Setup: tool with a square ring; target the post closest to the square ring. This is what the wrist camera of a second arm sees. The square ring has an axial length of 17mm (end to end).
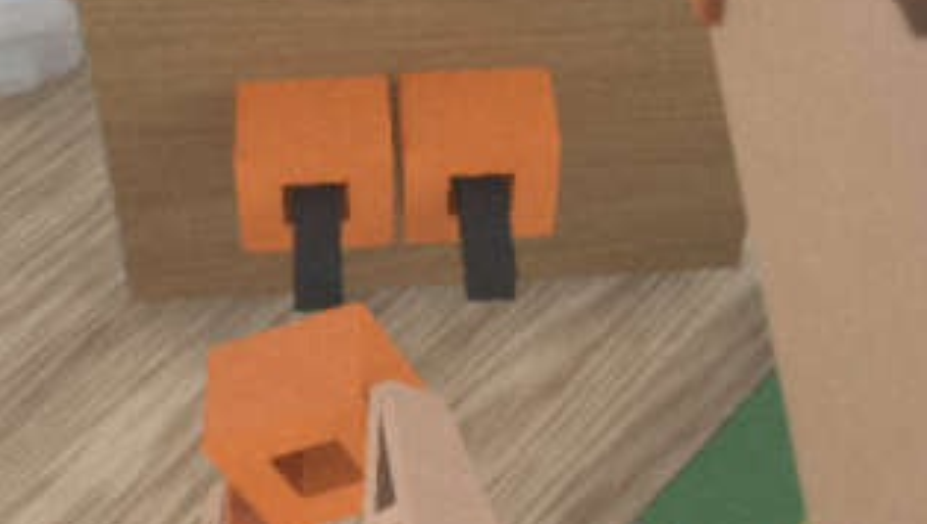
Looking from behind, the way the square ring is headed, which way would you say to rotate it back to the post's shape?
Clockwise.
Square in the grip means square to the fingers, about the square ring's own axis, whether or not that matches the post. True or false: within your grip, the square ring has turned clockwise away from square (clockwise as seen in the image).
True
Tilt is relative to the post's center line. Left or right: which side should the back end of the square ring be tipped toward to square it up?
Right
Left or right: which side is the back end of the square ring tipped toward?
Left
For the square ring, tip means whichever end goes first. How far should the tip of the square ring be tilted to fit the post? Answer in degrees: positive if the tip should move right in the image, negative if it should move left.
-2.5°
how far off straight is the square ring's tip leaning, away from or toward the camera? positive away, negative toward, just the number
+5.8°
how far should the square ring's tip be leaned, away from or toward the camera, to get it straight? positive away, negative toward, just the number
-5.8°
